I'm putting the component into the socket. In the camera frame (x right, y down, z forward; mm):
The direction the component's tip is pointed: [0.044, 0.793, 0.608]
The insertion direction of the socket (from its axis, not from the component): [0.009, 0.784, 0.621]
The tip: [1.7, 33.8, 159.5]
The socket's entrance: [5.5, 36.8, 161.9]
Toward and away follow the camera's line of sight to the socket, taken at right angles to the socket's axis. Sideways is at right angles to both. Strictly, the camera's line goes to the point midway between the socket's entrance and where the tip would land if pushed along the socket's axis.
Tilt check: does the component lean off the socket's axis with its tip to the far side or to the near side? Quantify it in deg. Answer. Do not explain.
1 deg to the near side
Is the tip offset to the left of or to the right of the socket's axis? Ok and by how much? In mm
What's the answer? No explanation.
3.7 mm left
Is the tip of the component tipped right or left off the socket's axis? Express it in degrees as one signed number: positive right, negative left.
+2
